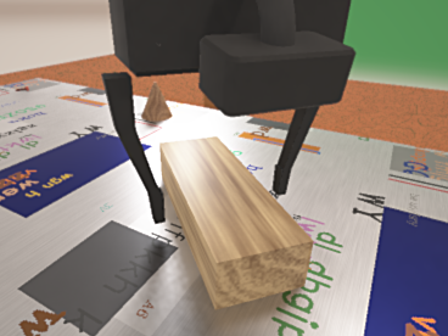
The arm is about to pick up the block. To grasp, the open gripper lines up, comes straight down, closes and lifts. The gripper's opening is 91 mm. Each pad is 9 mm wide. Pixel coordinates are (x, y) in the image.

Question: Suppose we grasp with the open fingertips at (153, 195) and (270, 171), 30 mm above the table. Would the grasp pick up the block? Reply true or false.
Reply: true
